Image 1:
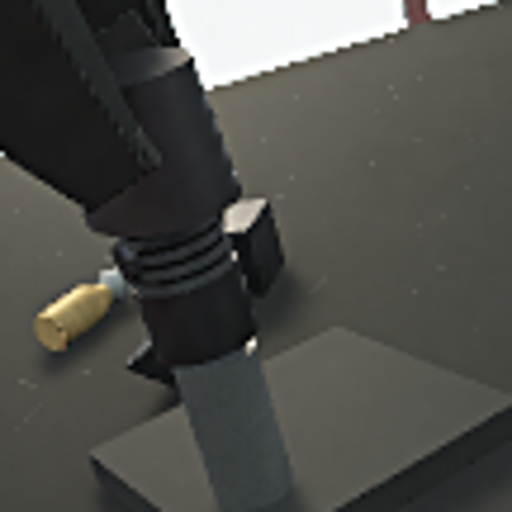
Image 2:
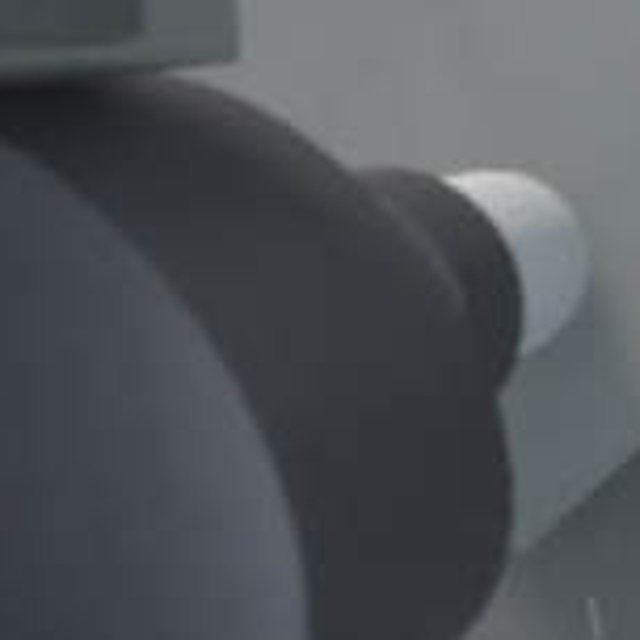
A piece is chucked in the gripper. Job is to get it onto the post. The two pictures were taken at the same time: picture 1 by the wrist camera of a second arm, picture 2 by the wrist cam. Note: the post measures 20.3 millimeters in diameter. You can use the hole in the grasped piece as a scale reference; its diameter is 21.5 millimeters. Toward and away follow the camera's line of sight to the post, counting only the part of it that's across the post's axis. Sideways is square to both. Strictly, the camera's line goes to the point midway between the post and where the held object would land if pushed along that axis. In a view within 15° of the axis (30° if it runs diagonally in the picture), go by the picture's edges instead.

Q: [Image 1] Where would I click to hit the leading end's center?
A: x=207, y=340

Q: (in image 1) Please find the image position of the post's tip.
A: x=212, y=352

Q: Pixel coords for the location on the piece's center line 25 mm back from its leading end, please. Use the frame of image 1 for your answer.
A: x=174, y=243

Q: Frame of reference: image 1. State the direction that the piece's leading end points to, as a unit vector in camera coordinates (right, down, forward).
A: [0.25, 0.90, 0.35]

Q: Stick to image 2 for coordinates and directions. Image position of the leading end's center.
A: x=388, y=307

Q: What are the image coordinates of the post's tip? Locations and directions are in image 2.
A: x=401, y=297

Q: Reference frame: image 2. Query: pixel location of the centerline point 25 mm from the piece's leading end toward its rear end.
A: x=280, y=347

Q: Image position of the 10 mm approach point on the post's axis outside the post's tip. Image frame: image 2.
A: x=367, y=310

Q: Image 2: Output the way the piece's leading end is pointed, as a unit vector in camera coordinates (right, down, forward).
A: [0.37, -0.05, 0.93]

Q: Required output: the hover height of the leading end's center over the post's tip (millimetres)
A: 3.4

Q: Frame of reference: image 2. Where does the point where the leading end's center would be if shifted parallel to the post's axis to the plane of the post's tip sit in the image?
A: x=399, y=303

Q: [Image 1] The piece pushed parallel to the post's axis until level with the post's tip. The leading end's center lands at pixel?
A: x=211, y=353

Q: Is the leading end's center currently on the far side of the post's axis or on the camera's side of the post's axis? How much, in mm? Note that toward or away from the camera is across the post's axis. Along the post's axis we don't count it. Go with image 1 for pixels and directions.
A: 0.4 mm to the camera's side

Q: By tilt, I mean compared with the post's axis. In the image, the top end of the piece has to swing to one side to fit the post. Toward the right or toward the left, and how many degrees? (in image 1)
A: Toward the right, 2°

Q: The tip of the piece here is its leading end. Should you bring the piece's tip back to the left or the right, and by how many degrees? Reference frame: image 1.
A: The left, 2°

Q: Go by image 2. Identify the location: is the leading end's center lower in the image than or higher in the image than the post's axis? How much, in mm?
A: 0.4 mm lower

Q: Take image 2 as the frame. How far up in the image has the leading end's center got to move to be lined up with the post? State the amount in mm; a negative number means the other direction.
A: +0.4
